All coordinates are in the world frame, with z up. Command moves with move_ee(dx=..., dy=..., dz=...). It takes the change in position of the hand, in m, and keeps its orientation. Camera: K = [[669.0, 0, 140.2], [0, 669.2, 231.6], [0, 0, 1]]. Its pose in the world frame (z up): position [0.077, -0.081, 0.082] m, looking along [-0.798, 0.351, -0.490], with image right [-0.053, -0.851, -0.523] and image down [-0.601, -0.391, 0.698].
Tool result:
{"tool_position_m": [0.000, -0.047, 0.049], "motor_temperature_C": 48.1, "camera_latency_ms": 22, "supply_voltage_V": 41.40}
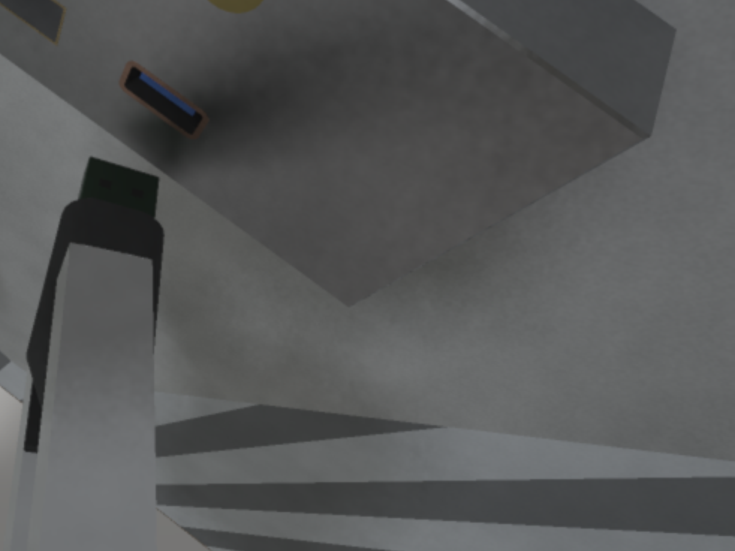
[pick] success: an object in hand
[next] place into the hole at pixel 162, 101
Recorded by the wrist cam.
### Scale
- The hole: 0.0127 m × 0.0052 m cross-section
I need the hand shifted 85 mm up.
move_ee(dx=0.000, dy=0.000, dz=0.085)
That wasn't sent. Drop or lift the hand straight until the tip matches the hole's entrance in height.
move_ee(dx=0.000, dy=0.000, dz=-0.004)
